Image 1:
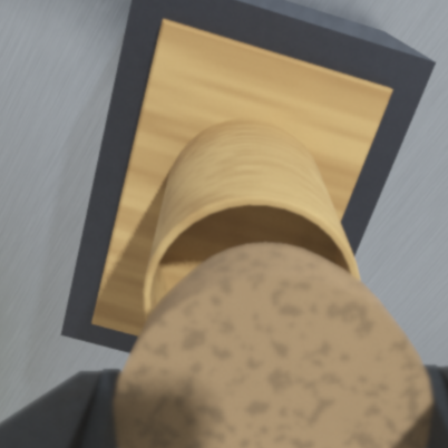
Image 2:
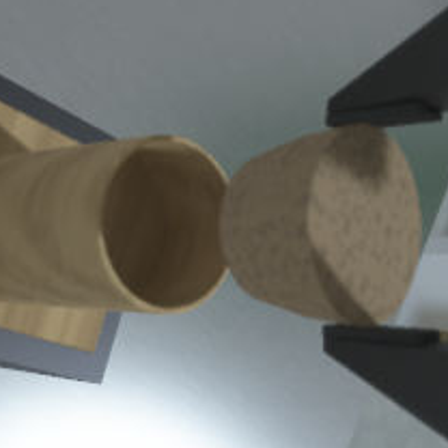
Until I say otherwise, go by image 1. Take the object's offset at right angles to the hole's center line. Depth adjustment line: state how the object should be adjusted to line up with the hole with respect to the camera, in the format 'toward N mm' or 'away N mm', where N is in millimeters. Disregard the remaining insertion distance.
away 4.7 mm

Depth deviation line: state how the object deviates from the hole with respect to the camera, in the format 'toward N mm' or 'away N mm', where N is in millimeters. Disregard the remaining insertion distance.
toward 4.7 mm

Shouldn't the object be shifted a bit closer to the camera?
No

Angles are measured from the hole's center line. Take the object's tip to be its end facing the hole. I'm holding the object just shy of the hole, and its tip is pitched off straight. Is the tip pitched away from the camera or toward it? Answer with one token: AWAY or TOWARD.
AWAY

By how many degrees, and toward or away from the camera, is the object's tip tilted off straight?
3 degrees, away from the camera.

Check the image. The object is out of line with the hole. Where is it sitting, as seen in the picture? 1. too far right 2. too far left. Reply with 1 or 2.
1

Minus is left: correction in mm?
-1.3 mm
